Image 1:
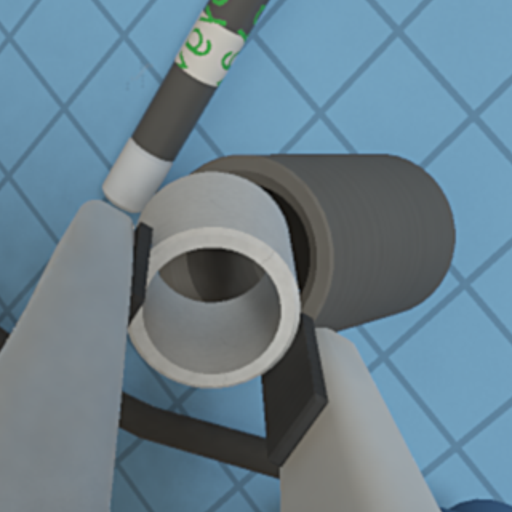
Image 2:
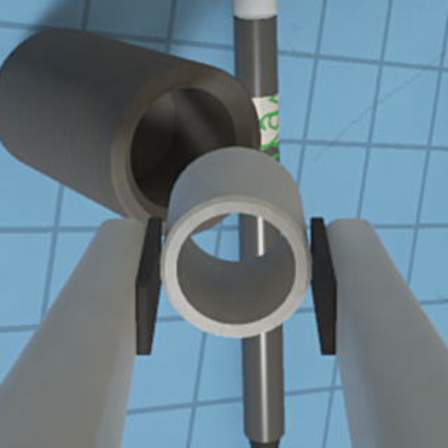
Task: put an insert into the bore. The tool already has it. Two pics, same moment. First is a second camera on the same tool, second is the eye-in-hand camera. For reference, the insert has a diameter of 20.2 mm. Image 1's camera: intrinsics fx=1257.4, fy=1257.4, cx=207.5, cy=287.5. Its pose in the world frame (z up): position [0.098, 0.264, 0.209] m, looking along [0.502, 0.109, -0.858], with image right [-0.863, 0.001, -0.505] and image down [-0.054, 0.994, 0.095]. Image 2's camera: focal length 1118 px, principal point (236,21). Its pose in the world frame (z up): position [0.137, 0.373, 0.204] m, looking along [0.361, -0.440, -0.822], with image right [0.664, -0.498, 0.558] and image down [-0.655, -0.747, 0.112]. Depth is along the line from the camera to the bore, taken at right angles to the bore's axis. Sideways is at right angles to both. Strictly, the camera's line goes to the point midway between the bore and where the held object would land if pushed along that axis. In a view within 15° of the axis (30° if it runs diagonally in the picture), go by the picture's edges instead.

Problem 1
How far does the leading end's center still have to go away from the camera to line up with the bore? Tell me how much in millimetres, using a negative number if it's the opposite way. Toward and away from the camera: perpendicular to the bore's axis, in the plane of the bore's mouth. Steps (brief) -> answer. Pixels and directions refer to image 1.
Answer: Image 1: leading end at (211,246), bore at (240,255)
Image 2: leading end at (236,211), bore at (190,151)
Let g be the gap along the axis, d the offset away from image 1's camera, and s the offset downward in image 1
s ≈ -1.8 mm
In image 1 it looks 3.5 mm out along the axis: 0.49 g + 0.87 d + 0.01 s = 3.5
In image 2 it looks 5.9 mm across the axis (down is positive): -0.95 d - 0.3 s = 5.9
Solving: g = 17.2 mm, d = -5.6 mm
=> 5.6
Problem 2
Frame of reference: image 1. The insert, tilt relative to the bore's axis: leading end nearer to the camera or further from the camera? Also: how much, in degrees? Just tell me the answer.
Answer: Further, 28°
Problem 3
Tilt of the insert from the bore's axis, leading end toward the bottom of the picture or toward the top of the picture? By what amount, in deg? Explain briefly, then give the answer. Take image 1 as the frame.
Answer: Leading end at (211,246)
20 mm back along its center line: (211,308)
If it were straight, that would be at (125,258)
The difference has a component of 61.7 px toward the bottom of the picture
At about 8.64 px/mm, that's 61.7 / 8.64 = 7.1 mm
Its rear end leans asin(7.1 / 20) = 21° that way, so its leading end points toward the top of the picture
=> Up, 21°
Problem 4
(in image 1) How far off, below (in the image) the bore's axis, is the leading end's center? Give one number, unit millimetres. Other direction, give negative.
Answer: -1.8
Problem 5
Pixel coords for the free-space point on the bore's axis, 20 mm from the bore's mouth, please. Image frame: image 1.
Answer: (166,266)
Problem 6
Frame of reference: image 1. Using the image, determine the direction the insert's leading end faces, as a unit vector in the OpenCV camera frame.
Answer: [0.00, -0.39, 0.92]
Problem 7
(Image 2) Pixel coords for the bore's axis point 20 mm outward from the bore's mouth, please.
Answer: (260,179)
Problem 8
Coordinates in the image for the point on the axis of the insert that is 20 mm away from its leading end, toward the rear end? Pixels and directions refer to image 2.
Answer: (236,266)
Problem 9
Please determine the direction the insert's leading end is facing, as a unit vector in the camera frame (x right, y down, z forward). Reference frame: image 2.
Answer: [0.00, -0.20, 0.98]
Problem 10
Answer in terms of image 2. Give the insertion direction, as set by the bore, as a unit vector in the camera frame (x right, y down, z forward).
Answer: [-0.56, -0.11, 0.82]
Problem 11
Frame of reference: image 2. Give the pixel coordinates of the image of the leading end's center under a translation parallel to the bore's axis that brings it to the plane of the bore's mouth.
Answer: (177,184)
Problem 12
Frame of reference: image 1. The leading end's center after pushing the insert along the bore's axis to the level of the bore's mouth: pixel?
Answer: (272,238)
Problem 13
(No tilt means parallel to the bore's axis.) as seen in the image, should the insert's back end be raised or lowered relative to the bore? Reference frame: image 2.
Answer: it should be raised.
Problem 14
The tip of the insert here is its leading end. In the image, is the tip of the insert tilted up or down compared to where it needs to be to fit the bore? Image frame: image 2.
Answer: up
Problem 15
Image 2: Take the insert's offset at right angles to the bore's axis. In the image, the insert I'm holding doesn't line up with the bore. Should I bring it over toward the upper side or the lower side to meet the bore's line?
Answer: upper
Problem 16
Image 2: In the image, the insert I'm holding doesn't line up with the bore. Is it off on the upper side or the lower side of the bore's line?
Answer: lower
